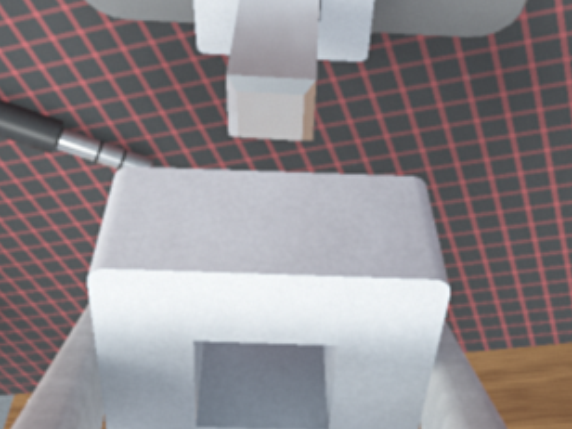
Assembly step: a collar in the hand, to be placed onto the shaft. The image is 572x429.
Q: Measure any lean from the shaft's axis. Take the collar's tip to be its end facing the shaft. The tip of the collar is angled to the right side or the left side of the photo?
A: It is angled to the left side.
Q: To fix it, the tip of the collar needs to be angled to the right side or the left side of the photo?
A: It needs to be angled to the right side.
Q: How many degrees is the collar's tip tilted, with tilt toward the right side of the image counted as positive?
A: -3.1°
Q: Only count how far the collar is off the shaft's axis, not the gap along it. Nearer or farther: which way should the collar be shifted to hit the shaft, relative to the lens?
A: Farther
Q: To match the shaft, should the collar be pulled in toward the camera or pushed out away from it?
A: Pushed out
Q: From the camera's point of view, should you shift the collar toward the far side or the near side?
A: The far side
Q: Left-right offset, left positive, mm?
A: -1.8 mm
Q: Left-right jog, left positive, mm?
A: 1.8 mm
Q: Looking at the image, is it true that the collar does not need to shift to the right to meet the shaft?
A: Yes
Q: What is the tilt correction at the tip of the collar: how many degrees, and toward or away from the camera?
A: 9.7° toward the camera
